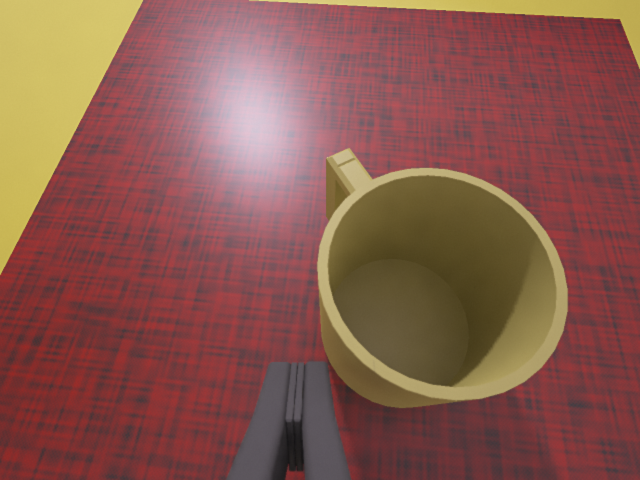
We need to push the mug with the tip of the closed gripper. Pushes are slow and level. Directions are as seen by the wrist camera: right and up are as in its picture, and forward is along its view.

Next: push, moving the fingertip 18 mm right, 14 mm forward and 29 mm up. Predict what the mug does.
It slides, and turns clockwise by about 15° (seen from above).

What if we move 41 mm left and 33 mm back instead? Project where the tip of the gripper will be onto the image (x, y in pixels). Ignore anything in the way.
(151, 431)

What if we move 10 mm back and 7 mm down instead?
(297, 417)
